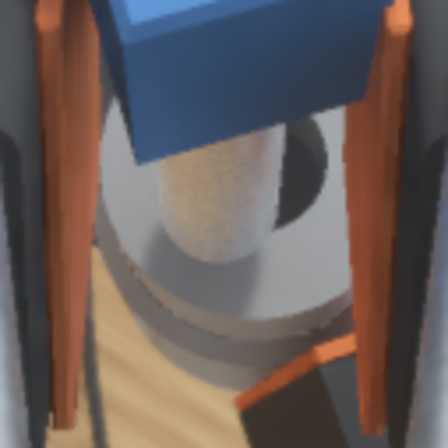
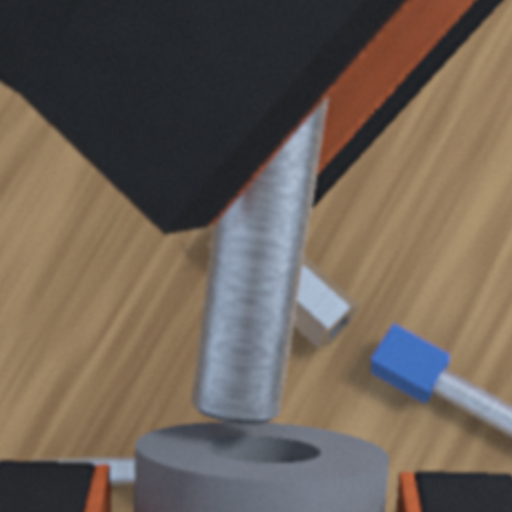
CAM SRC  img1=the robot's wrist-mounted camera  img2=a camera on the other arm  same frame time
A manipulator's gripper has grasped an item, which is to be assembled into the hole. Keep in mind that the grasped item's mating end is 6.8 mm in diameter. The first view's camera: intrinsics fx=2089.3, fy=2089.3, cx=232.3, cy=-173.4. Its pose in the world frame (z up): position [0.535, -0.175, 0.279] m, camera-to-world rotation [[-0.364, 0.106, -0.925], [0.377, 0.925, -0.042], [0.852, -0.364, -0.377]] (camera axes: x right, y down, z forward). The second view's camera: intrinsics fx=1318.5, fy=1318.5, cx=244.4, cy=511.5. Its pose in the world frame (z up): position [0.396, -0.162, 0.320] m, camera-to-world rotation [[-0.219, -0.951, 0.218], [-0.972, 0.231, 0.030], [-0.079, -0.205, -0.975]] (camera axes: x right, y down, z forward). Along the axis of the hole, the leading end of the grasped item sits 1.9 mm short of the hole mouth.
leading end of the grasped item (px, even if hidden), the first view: (218, 207)
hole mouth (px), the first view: (255, 159)
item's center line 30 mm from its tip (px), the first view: (220, 28)
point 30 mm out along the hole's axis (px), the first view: (249, 36)
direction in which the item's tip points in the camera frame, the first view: [-0.01, 0.43, 0.90]
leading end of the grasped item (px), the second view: (234, 412)
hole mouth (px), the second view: (262, 448)
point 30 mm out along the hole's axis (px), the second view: (287, 13)
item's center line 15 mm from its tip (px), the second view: (262, 211)
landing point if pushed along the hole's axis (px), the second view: (233, 438)
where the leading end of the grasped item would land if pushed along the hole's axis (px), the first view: (219, 212)
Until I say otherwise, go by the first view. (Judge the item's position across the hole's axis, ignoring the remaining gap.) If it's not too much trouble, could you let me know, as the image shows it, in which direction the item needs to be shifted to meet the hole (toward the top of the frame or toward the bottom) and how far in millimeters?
Toward the top of the frame, 3.1 mm
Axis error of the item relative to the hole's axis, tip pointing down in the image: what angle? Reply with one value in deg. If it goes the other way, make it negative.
6
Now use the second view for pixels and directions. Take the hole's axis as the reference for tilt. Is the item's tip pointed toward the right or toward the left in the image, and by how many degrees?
Toward the left, 5°
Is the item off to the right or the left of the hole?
It's off to the left.
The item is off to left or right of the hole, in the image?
Left
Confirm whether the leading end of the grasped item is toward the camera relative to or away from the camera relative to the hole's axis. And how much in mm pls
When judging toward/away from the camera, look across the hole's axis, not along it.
away, 3.1 mm
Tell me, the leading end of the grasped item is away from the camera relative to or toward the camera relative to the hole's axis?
away
